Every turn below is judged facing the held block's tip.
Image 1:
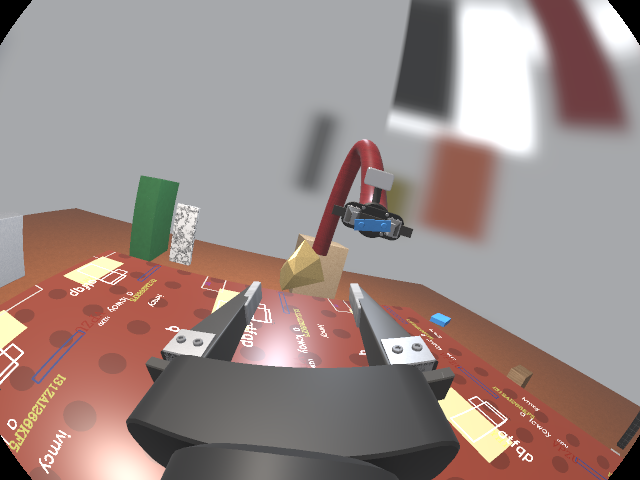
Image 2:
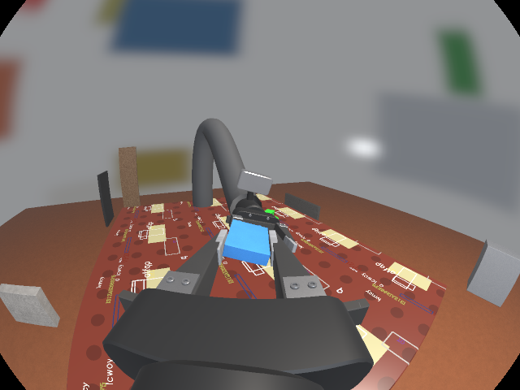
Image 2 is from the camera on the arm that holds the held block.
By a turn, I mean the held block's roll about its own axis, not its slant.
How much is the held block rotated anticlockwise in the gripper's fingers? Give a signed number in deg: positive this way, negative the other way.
14

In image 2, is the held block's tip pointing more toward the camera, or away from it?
Away

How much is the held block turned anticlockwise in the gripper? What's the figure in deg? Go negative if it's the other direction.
14
